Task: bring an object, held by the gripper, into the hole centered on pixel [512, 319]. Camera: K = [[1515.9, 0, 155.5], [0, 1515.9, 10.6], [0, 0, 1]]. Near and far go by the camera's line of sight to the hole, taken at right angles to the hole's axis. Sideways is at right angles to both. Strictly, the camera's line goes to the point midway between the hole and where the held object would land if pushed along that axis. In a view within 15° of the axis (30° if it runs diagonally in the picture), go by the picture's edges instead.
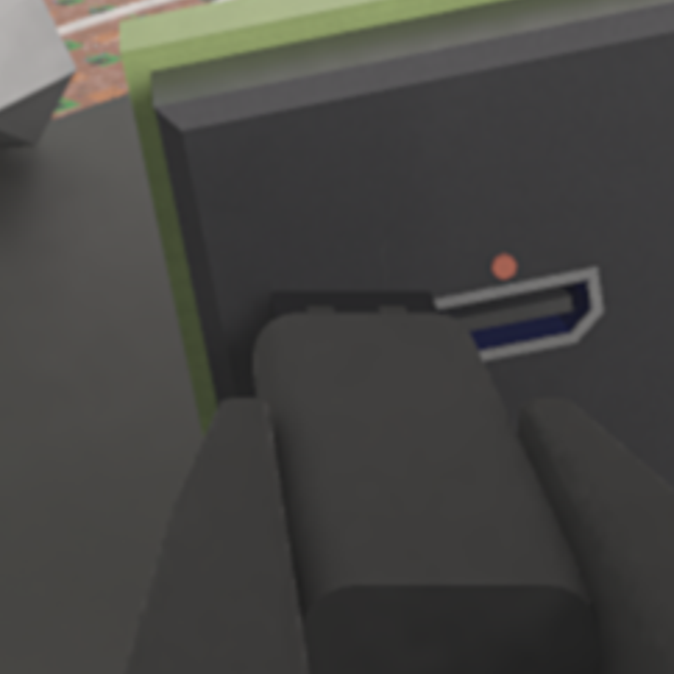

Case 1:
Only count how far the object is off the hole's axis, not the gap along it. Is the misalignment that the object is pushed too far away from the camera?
No
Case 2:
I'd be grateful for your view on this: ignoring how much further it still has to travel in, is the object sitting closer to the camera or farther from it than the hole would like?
closer
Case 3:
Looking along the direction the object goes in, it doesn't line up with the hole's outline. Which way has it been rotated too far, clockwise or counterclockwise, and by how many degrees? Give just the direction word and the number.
clockwise 11
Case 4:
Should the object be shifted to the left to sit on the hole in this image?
No
